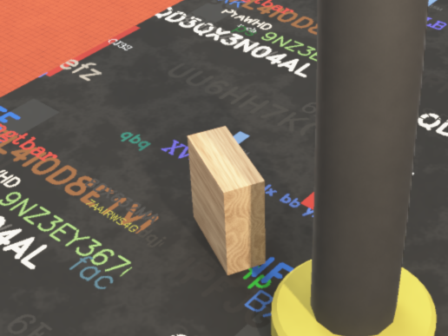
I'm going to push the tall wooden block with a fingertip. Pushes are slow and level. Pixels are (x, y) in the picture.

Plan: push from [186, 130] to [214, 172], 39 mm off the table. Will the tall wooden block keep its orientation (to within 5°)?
Yes.
